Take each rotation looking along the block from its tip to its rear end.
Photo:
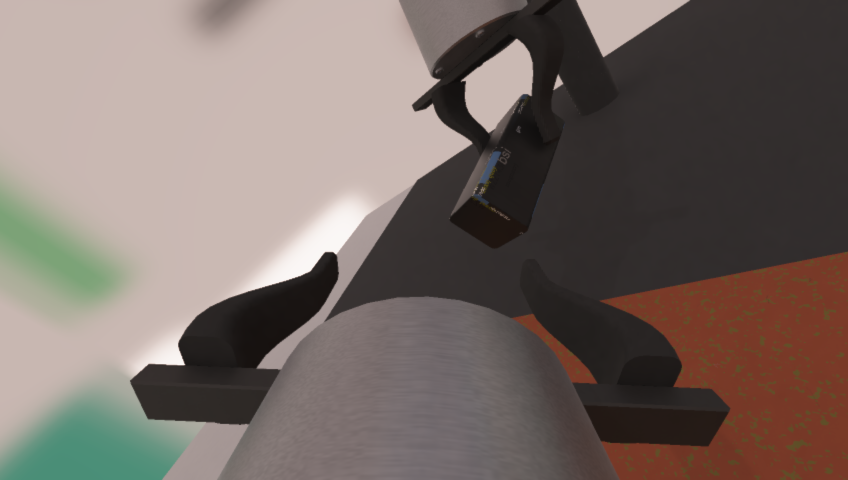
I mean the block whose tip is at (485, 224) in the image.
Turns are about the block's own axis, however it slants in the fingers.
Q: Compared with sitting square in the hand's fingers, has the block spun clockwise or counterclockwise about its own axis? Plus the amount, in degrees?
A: 19 deg counterclockwise
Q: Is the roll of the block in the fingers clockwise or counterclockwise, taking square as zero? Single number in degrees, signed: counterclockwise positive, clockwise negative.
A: 19
